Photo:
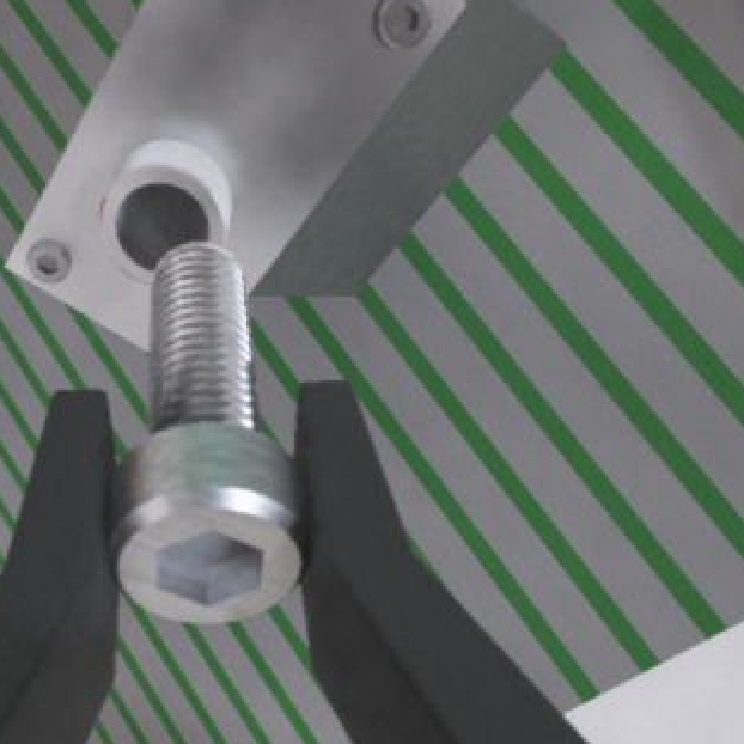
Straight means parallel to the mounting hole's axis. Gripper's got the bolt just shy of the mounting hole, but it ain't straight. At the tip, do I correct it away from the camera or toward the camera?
Away
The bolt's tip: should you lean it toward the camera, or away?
away
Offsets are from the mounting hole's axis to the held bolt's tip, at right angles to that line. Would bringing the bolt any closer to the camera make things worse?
Yes
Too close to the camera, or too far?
Too close.
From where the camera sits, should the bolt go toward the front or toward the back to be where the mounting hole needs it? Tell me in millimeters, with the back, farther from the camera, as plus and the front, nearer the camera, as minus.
+2.2 mm
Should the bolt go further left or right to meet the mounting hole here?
left
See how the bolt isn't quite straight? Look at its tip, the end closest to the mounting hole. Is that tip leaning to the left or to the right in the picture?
Left
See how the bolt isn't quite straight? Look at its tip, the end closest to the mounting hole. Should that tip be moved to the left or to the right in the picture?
Right
